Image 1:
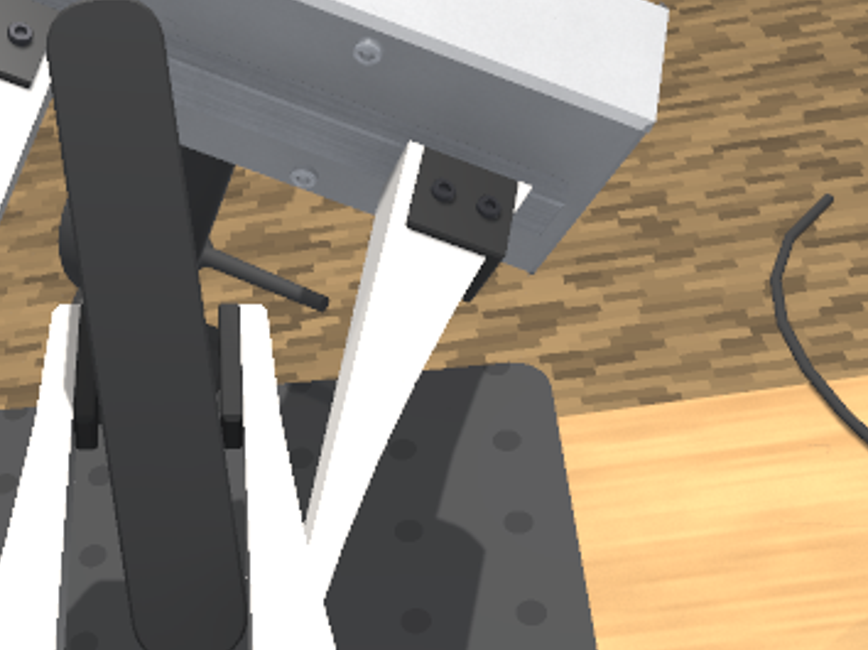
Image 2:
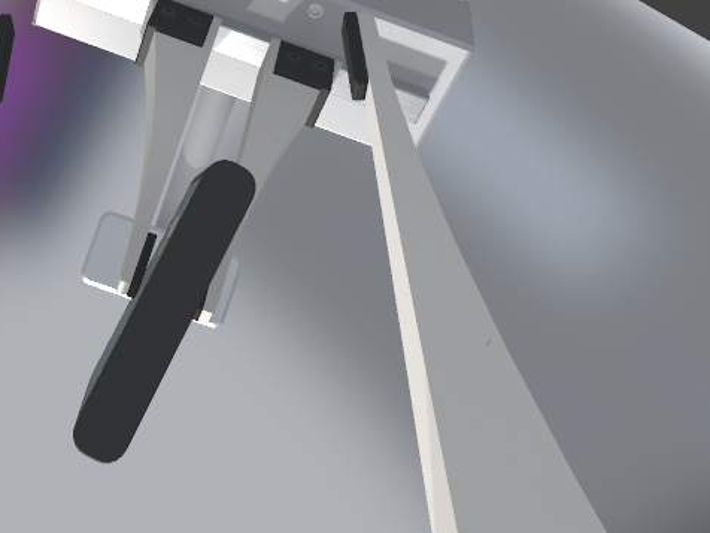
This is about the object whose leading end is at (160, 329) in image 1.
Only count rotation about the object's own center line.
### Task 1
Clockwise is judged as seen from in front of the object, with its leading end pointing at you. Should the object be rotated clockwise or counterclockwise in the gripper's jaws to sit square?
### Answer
Counterclockwise
